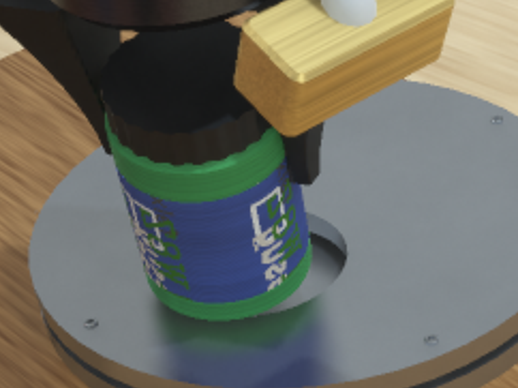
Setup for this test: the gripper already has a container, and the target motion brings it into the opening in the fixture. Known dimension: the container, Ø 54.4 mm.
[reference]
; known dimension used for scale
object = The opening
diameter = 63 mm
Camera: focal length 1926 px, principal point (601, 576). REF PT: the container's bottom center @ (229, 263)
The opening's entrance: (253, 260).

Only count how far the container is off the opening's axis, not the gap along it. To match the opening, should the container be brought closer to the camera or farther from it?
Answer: Farther
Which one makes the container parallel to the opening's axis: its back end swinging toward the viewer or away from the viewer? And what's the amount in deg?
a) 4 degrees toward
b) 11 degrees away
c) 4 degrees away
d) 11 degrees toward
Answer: b
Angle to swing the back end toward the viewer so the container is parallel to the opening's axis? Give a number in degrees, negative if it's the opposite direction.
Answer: -11
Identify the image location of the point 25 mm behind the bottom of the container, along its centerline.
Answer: (217, 207)
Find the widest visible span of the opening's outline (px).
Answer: 190 px
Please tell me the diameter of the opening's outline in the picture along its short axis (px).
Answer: 107 px
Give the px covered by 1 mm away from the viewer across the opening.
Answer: 1.7
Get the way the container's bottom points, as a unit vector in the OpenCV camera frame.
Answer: [0.00, 0.58, 0.82]
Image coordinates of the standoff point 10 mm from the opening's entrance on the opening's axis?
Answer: (248, 235)
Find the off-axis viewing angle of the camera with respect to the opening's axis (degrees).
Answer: 56 degrees
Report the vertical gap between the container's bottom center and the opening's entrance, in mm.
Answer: 4.8 mm
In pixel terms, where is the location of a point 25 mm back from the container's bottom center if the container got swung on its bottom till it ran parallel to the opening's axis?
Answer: (216, 198)
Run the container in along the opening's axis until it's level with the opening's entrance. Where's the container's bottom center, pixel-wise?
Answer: (232, 275)
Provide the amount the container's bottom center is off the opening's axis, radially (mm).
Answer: 10.3 mm
